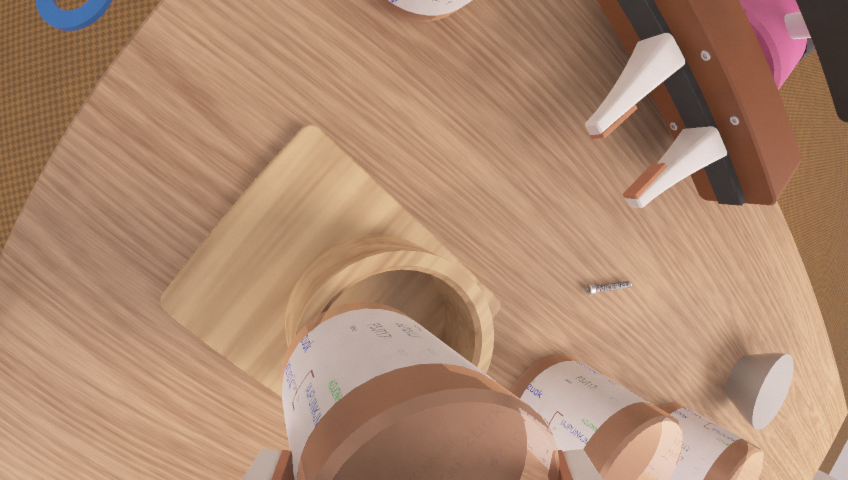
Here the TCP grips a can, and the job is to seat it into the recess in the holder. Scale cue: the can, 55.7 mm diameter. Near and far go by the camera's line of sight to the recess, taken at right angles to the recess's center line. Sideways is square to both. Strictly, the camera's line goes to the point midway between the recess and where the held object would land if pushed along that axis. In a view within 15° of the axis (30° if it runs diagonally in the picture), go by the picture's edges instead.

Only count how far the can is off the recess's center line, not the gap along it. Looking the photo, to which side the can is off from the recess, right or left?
Left
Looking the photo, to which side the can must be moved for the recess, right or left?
Right
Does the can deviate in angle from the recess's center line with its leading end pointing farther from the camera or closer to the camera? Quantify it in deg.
Farther, 4.4 degrees
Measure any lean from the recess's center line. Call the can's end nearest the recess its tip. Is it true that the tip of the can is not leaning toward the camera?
Yes
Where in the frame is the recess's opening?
x=399, y=355
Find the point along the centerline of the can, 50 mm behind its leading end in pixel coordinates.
x=400, y=445
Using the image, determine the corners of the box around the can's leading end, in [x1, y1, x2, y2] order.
[286, 307, 428, 441]
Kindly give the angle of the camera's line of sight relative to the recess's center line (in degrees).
28.8 degrees
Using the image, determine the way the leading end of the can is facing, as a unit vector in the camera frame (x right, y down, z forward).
[-0.33, -0.08, 0.94]
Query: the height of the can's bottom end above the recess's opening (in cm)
0.47 cm
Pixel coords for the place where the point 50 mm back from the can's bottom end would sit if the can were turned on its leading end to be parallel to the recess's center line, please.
x=403, y=457
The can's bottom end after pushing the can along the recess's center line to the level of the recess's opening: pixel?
x=356, y=372
